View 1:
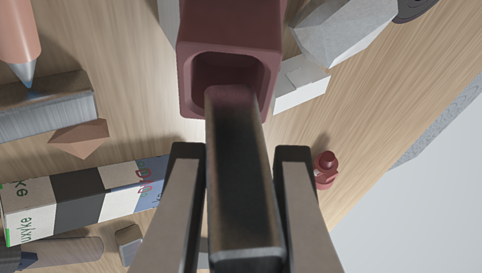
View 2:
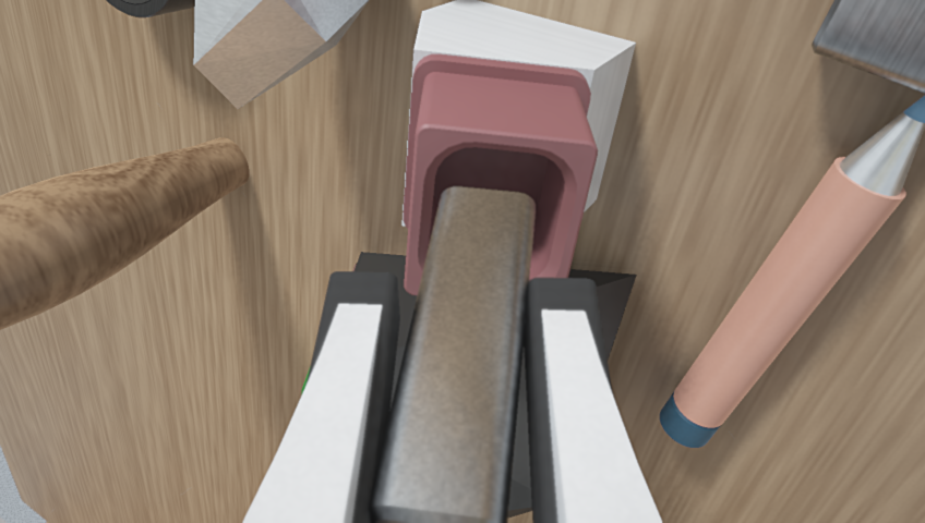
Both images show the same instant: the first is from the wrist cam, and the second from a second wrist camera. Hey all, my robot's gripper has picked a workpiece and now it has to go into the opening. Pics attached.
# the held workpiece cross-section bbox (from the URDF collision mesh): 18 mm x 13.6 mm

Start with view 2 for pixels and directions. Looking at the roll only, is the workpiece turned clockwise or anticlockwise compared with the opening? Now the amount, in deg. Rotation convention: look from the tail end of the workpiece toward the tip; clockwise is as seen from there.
5° anticlockwise
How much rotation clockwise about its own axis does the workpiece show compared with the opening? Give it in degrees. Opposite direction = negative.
-5
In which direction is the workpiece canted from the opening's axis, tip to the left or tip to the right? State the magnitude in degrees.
8° right
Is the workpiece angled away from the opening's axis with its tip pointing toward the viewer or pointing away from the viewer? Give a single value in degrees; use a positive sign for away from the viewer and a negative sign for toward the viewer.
-11
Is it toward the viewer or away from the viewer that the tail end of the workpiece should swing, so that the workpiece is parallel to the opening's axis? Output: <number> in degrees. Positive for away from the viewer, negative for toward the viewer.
-11
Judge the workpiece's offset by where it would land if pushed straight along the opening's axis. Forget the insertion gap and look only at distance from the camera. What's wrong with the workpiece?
Too close to the camera.
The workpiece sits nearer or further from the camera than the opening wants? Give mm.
Nearer, 2.3 mm.
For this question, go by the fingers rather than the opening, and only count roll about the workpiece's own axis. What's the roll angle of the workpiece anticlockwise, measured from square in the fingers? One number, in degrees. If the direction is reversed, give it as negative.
1
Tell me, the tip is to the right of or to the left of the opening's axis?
left
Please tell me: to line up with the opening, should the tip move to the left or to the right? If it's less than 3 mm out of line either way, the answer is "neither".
neither
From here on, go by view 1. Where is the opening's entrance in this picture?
(225, 89)
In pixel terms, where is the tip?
(230, 109)
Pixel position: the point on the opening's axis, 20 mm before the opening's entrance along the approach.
(221, 149)
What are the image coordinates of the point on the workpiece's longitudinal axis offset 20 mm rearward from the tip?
(235, 162)
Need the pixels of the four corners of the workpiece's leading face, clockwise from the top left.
(207, 86), (251, 84), (250, 129), (210, 131)
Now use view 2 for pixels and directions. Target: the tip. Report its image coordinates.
(486, 231)
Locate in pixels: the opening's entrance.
(494, 225)
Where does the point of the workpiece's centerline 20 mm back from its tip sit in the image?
(470, 337)
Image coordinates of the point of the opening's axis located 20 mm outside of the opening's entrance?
(498, 304)
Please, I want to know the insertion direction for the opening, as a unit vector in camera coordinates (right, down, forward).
[0.01, -0.57, 0.82]
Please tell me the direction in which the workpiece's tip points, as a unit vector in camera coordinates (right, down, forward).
[0.13, -0.72, 0.68]
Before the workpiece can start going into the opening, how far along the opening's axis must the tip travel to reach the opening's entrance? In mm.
5.3 mm
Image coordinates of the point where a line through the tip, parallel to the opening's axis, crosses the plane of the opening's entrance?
(486, 213)
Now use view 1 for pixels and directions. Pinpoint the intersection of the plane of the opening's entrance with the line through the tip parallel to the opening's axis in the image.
(230, 94)
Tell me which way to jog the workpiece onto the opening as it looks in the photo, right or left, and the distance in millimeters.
Left, 1.5 millimeters
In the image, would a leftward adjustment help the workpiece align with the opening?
Yes
